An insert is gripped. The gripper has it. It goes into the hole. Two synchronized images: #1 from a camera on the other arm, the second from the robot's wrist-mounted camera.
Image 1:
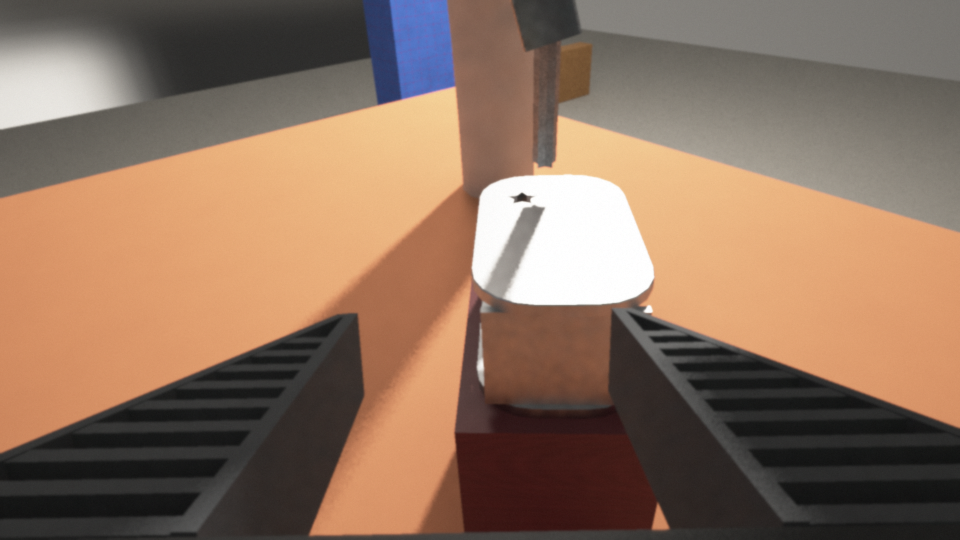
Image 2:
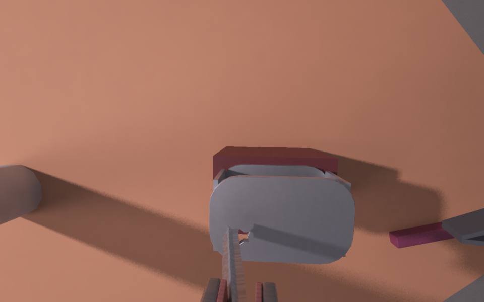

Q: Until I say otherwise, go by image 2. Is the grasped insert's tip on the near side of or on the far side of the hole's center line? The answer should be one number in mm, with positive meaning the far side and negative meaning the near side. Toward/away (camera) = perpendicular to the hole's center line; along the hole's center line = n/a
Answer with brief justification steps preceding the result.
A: Image 2: tip at (230, 233), hole at (241, 237)
Image 1: tip at (544, 163), hole at (522, 198)
Let g be the gap along the axis, d the offset away from image 2's camera, and s the offset to the right in image 2
s ≈ -6.9 mm
In image 2 it looks -1.4 mm out along the axis: 0.48 g + 0.87 d + 0.04 s = -1.4
In image 1 it looks 13.0 mm out along the axis: 0.9 g + 0.05 d - 0.43 s = 13.0
Solving: g = 11.6 mm, d = -7.7 mm
=> -7.7
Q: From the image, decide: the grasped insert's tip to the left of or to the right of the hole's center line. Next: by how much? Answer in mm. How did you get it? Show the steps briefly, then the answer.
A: Tip at (230, 233), hole at (241, 237)
Gap along the axis ≈ 11.5 mm
Pushed straight in, it lands at (232, 223)
Its miss has a component of 11.0 px left
Scale that way ≈ 1.59 px/mm
Offset = 11.0 / 1.59 = 6.9 mm
=> 6.9 mm left
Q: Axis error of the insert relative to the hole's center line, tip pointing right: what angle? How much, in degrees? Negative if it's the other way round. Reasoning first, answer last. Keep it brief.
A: Tip at (230, 233)
30 mm back along its center line: (233, 268)
If it were straight, that would be at (223, 268)
The difference has a component of 9.6 px right
At about 2.33 px/mm, that's 9.6 / 2.33 = 4.1 mm
Its back end leans asin(4.1 / 30) = 8° that way, so its tip points left
=> -8
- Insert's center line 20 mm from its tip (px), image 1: (545, 113)
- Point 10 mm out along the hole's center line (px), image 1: (522, 173)
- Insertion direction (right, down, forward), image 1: [0.04, 0.84, 0.54]
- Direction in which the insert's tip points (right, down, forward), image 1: [0.05, 0.76, 0.65]
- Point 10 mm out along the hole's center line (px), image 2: (241, 245)
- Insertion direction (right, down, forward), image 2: [0.05, -0.11, 0.99]
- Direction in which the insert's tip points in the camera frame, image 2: [-0.09, -0.12, 0.99]
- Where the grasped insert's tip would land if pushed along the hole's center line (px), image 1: (543, 191)
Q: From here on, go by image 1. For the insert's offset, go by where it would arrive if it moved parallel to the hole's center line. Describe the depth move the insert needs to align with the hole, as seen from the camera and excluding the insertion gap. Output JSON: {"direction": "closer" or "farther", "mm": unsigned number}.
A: {"direction": "closer", "mm": 6.1}
